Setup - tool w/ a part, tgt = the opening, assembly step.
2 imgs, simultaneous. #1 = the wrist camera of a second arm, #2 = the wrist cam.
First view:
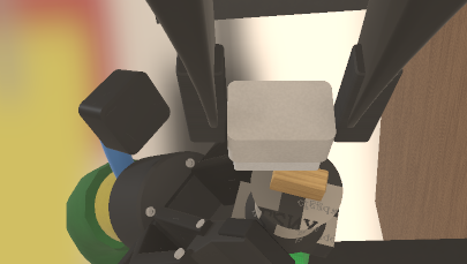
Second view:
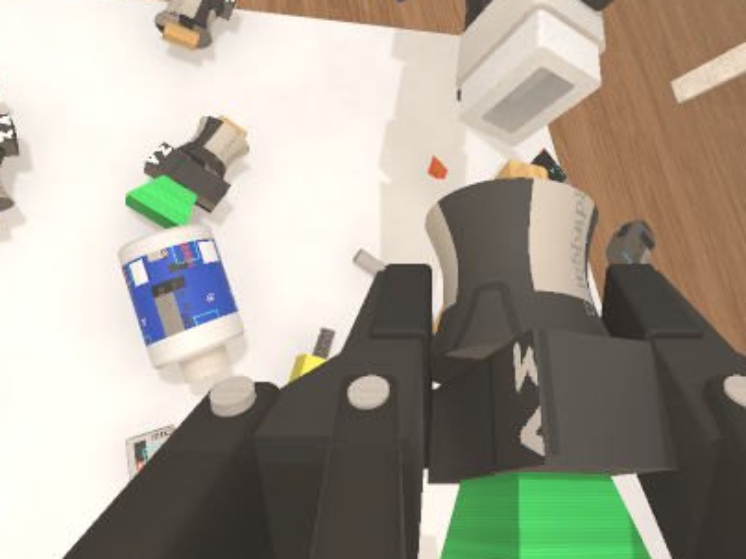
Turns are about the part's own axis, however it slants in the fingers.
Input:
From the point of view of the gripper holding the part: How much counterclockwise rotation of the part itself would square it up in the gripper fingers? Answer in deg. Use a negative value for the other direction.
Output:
20
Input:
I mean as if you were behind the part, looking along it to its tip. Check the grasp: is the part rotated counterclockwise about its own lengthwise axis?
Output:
no
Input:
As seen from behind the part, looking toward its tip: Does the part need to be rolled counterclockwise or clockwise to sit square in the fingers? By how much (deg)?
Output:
counterclockwise, 20°
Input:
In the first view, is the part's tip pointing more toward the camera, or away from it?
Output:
toward
